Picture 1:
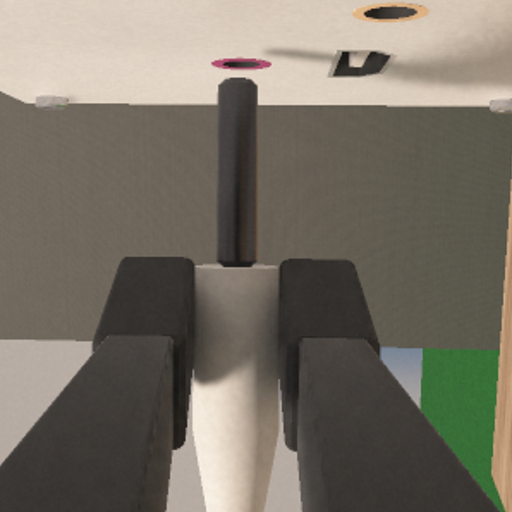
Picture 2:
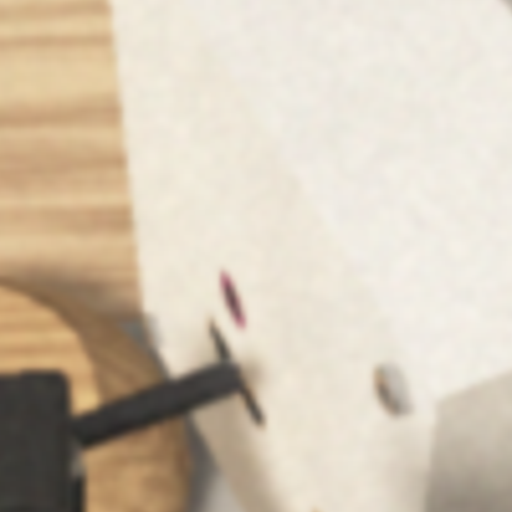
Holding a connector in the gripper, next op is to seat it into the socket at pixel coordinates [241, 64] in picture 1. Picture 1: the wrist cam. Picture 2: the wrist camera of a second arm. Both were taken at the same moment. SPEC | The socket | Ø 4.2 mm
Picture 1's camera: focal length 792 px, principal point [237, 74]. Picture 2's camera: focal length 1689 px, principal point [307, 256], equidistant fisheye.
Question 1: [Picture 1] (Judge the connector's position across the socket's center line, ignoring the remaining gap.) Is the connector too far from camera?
No
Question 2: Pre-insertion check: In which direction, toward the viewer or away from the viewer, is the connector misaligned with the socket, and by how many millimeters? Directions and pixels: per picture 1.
Toward the viewer, 9 mm
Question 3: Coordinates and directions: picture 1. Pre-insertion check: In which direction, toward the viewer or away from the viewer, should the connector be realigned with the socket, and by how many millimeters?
Away from the viewer, 9 mm
